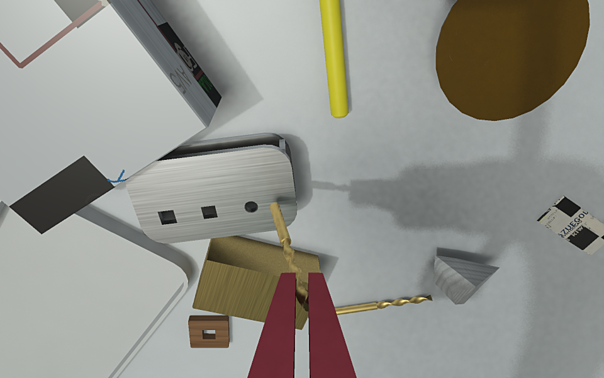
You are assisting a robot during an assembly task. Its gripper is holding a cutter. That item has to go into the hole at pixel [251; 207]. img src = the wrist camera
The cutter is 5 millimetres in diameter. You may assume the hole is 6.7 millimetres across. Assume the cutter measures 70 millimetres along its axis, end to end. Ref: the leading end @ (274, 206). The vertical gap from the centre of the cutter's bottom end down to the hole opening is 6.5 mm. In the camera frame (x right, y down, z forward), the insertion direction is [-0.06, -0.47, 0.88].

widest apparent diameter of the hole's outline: 13 px
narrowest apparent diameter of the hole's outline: 11 px
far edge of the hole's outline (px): (251, 212)
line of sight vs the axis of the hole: 31.2°
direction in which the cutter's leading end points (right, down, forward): [-0.23, -0.49, 0.84]
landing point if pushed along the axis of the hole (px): (274, 199)
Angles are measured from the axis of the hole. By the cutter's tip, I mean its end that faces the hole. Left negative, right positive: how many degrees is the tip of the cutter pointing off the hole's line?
-10.0°
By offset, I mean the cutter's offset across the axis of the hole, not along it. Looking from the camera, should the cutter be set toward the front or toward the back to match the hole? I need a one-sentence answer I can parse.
It should be set toward the back.
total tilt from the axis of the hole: 10.1°
